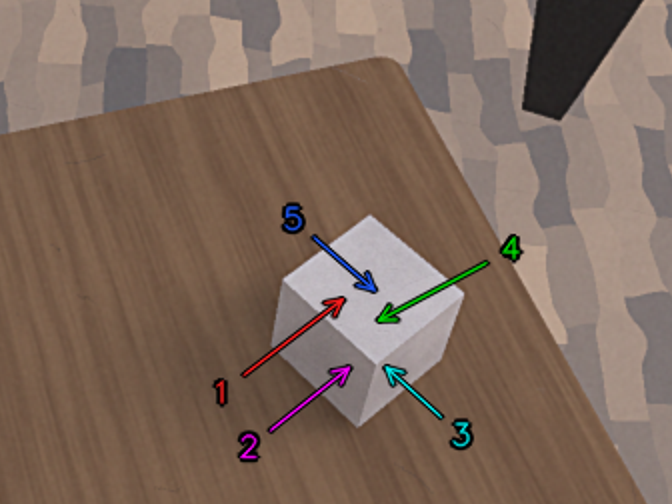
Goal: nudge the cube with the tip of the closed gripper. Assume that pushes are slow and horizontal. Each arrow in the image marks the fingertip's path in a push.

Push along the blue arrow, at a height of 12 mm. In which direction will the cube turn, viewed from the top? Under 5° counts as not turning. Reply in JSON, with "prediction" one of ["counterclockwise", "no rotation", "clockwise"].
{"prediction": "clockwise"}
